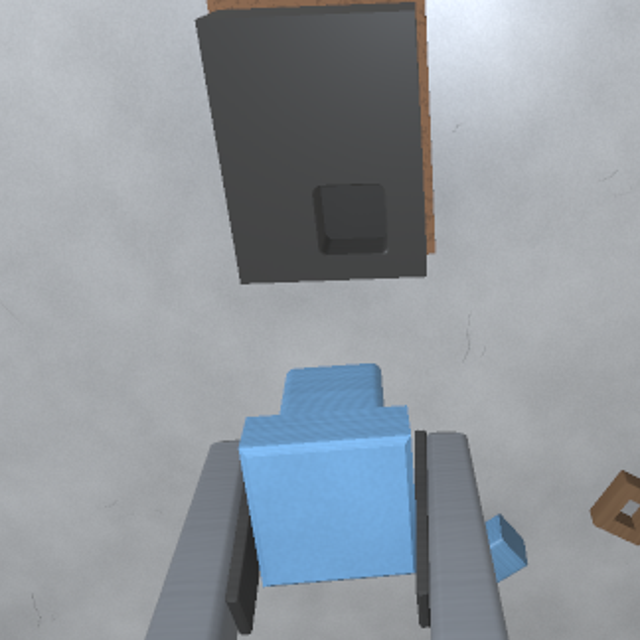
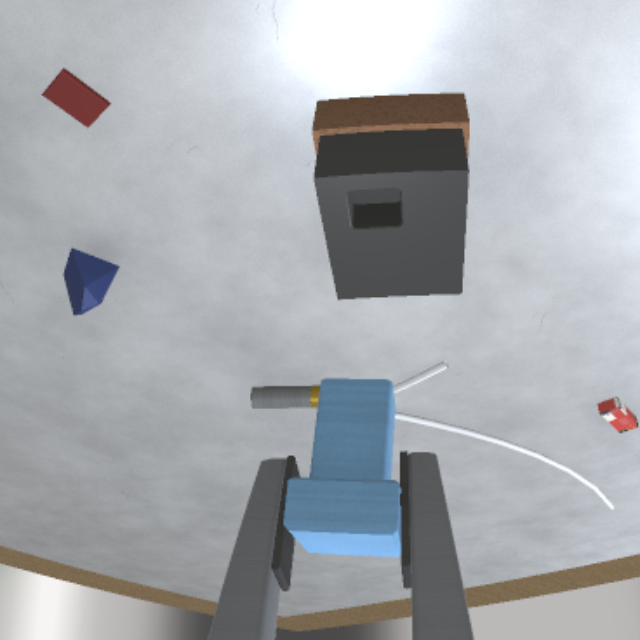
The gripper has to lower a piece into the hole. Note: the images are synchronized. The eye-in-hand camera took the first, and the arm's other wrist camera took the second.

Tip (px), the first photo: [337, 409]
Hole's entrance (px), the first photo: [351, 221]
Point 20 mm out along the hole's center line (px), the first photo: [345, 246]
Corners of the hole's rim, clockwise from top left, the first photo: [313, 187], [383, 184], [388, 253], [321, 255]
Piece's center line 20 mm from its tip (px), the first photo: [335, 461]
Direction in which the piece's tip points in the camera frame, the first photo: [-0.10, -0.49, 0.87]
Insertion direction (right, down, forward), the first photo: [-0.02, -0.55, 0.84]
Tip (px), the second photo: [359, 395]
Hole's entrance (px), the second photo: [375, 209]
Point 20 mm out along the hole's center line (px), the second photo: [374, 249]
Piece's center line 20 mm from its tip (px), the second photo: [352, 472]
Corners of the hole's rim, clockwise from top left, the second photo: [346, 191], [399, 188], [402, 226], [351, 229]
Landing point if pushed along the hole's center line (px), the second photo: [365, 186]
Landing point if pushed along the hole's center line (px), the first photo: [363, 260]
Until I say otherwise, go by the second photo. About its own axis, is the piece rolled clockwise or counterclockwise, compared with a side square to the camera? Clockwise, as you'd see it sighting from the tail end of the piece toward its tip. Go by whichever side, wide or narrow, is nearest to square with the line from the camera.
Counterclockwise
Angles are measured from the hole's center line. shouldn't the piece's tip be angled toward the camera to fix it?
no
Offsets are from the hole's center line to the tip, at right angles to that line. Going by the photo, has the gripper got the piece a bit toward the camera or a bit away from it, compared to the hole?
A bit toward the camera, 10 mm.
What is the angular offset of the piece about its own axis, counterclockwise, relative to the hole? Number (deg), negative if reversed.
0
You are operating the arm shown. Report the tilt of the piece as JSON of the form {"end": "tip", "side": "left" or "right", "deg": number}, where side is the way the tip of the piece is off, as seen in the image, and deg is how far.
{"end": "tip", "side": "right", "deg": 4}
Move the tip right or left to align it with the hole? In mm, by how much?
3 mm right
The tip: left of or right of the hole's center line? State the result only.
Left
